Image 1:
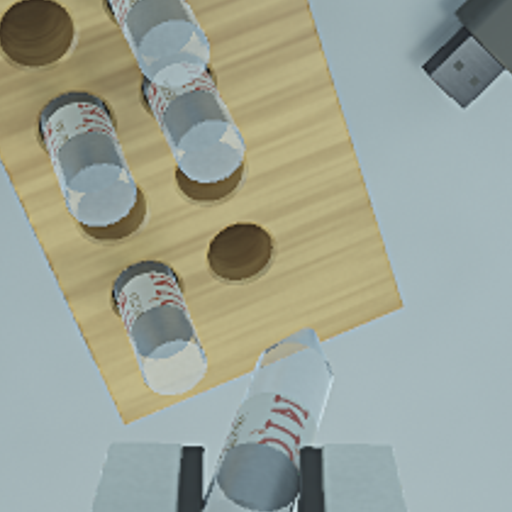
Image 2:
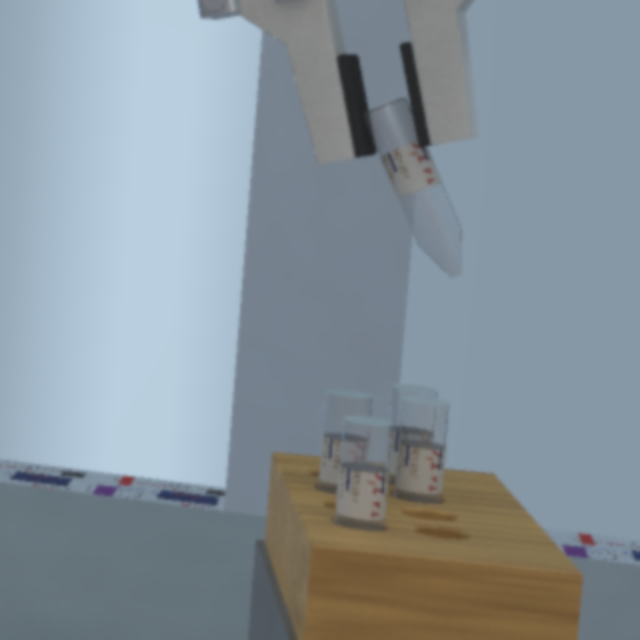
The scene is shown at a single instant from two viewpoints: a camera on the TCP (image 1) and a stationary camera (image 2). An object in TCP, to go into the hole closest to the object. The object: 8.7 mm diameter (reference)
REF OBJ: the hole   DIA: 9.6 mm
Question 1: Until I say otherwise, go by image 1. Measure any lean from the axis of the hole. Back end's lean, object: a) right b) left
b

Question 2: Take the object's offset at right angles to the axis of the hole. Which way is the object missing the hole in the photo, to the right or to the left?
It's missing it to the right.

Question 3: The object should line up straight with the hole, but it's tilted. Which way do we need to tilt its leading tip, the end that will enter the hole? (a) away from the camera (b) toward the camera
b

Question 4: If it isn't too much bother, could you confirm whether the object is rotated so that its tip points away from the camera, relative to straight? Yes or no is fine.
Yes

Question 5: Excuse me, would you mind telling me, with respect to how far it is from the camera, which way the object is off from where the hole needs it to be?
Too near the camera
